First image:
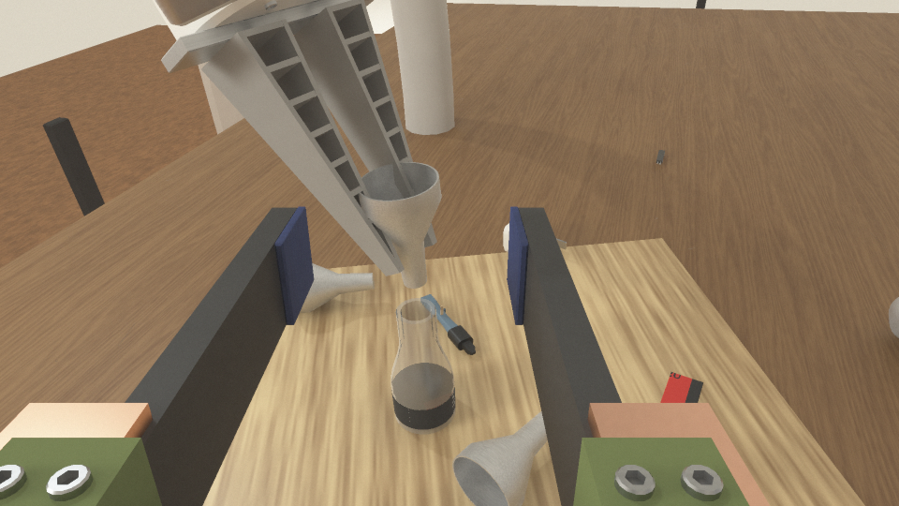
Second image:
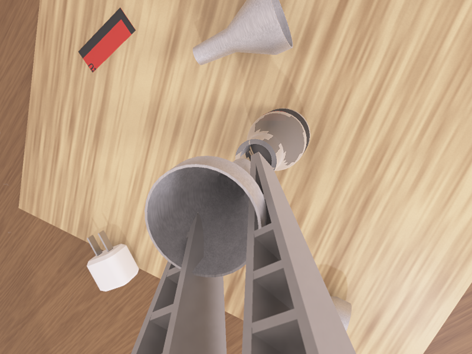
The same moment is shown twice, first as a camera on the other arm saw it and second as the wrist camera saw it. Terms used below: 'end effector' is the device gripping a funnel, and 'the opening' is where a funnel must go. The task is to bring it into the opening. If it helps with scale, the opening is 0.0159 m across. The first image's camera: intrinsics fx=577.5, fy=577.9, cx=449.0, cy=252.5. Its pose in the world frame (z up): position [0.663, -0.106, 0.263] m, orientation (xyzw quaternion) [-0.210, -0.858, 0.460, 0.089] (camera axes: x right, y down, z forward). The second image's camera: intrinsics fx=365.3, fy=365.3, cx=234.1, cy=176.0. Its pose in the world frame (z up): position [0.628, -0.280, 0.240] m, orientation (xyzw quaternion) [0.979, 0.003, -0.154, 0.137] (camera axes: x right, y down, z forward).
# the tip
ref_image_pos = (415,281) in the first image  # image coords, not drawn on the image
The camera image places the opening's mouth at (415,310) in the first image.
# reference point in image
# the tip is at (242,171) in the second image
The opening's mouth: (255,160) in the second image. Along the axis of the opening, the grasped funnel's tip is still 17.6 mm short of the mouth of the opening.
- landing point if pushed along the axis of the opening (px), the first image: (417,308)
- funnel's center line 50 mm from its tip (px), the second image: (206,215)
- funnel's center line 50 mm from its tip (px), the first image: (399,192)
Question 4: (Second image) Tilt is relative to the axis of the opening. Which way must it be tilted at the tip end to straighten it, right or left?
right
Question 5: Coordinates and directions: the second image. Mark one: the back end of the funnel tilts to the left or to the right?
right
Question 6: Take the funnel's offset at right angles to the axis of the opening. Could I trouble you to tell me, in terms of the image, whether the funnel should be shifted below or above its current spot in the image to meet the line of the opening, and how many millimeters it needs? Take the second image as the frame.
Above, 1 mm
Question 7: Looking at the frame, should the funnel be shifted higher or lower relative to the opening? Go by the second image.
Higher
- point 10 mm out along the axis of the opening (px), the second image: (250,165)
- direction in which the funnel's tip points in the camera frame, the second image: [0.24, -0.29, 0.93]
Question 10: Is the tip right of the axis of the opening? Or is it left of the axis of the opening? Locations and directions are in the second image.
left
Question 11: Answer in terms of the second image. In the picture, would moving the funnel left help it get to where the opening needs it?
No
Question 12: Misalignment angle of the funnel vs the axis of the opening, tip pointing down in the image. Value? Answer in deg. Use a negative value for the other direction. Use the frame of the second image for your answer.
-1
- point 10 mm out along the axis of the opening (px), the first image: (414,295)
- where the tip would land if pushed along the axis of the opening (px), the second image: (252,161)
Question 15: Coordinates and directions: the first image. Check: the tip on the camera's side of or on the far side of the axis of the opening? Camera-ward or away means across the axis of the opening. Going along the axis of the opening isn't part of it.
far side
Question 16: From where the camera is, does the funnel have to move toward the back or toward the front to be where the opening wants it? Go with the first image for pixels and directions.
front
